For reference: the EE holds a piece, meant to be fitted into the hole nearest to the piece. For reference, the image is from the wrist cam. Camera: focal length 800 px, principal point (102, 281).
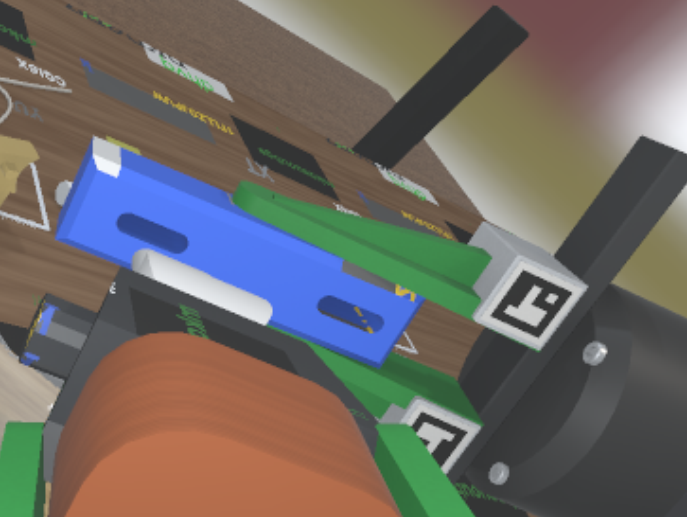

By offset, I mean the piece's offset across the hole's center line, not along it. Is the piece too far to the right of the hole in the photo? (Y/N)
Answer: Y

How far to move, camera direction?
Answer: 3.7 mm away from the camera.

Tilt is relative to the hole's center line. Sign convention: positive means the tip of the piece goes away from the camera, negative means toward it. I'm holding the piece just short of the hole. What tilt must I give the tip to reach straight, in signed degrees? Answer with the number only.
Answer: -2

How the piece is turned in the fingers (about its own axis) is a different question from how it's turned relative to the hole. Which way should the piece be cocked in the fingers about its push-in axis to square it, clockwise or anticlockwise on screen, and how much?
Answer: anticlockwise, 23°
